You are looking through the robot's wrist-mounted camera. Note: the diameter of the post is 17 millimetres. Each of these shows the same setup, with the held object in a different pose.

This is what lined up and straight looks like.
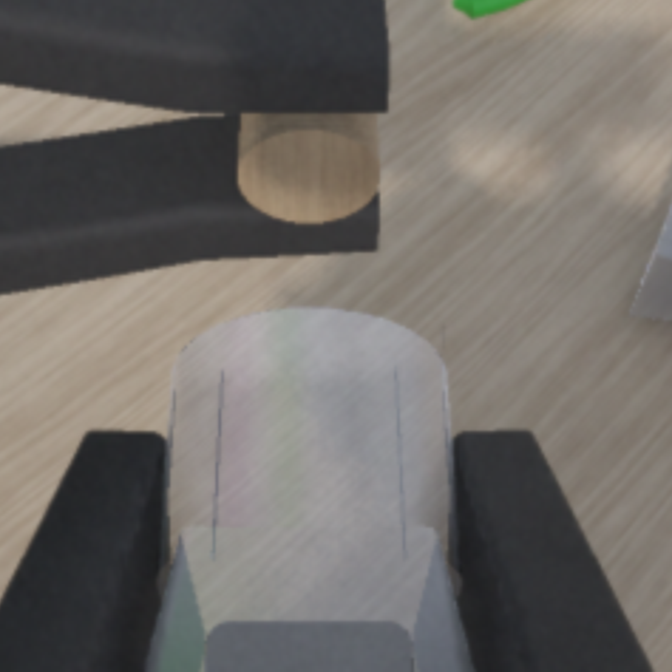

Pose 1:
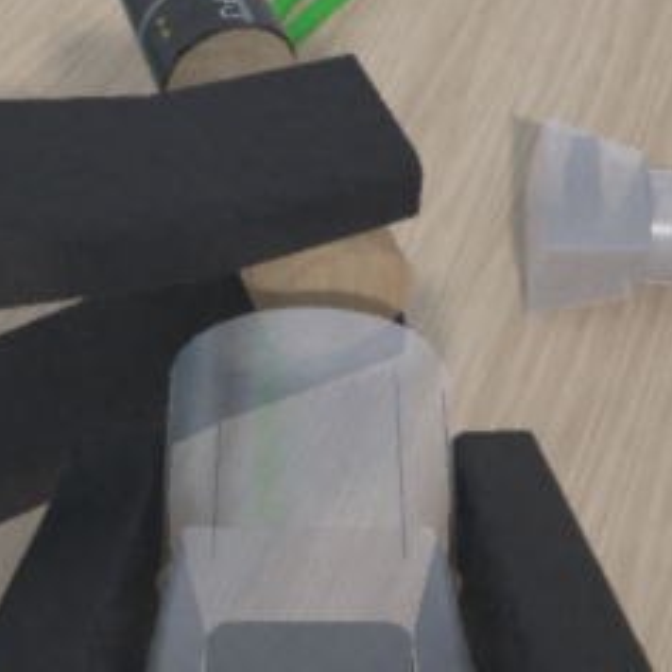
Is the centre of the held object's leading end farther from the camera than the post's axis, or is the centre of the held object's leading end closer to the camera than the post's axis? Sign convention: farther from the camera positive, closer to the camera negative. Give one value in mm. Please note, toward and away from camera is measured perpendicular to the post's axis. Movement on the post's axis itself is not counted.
0.2
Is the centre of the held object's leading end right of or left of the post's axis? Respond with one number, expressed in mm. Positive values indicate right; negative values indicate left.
-6.5
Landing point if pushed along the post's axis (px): (287, 333)

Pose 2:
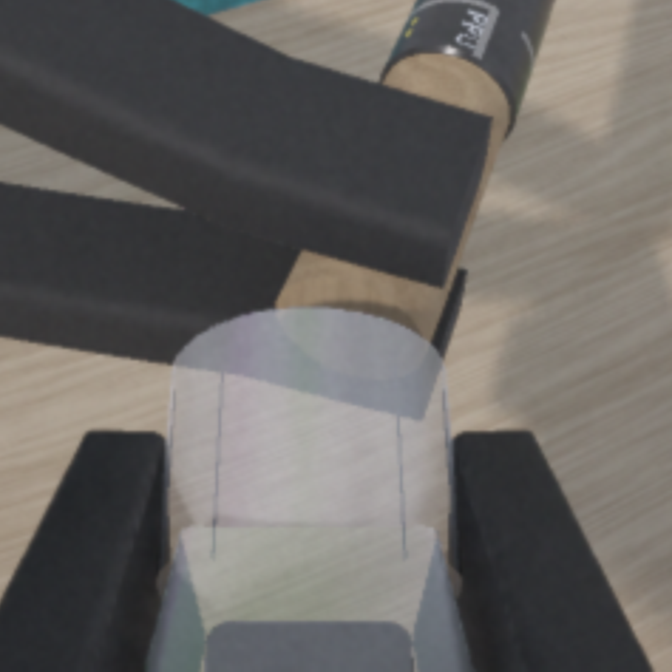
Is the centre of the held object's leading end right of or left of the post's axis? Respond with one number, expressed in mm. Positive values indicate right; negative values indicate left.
-1.8
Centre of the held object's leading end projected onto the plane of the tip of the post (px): (333, 326)
